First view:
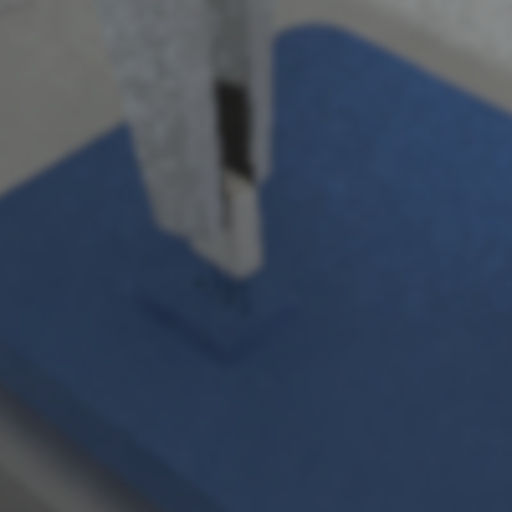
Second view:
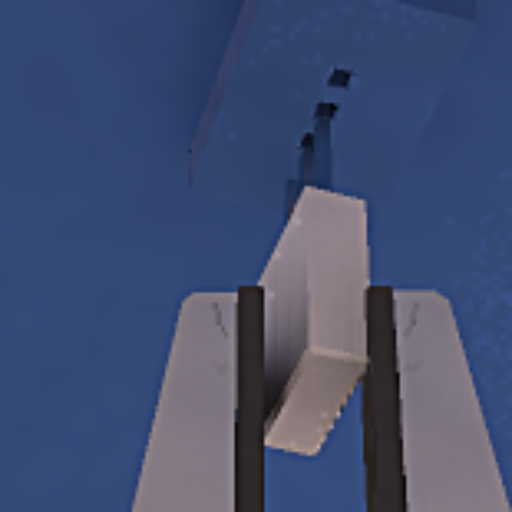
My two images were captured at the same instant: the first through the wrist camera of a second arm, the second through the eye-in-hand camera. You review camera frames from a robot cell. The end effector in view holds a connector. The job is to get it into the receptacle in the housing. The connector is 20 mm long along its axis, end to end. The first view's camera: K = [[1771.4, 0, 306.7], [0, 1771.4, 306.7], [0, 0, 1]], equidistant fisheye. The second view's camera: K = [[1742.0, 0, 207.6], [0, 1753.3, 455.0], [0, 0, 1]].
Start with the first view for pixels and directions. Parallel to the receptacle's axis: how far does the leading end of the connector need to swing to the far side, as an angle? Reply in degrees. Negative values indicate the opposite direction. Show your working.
Leading end at [232, 302]
10 mm back along its center line: [225, 241]
If it were straight, that would be at [225, 241]
The difference has a component of 0.0 px to the far side
At about 5.28 px/mm, that's 0.0 / 5.28 = 0.0 mm
Its back end leans asin(0.0 / 10) = 0° that way
Answer: 0

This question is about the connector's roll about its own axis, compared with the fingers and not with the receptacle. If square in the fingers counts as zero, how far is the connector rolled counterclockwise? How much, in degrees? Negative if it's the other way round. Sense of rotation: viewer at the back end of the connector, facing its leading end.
-19

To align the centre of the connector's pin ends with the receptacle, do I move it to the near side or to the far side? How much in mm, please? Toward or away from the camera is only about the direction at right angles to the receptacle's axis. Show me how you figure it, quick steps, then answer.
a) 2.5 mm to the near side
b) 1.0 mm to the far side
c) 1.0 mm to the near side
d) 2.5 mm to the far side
The first view: leading end at [232, 302], receptacle at [214, 291]
The second view: leading end at [307, 154], receptacle at [325, 111]
Let g be the gap along the axis, d the offset away from the first view's camera, and s the offset to the right in the first view
s ≈ 2.1 mm
In the first view it looks -1.6 mm out along the axis: 0.75 g + 0.66 d = -1.6
In the second view it looks 2.4 mm out along the axis: 0.65 g - 0.39 d + 0.65 s = 2.4
Solving: g = 0.1 mm, d = -2.5 mm
Answer: d
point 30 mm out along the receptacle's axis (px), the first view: [192, 96]
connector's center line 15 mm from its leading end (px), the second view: [311, 340]
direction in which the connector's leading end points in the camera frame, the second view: [0.02, -0.79, 0.62]
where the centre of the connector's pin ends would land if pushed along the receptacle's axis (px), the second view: [307, 152]
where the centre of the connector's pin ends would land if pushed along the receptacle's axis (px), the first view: [232, 303]

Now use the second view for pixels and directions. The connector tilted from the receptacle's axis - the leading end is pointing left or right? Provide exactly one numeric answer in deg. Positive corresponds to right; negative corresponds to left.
0

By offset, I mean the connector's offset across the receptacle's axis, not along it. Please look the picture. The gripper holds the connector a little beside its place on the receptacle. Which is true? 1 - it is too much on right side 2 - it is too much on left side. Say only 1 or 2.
2

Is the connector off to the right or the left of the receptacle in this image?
The left
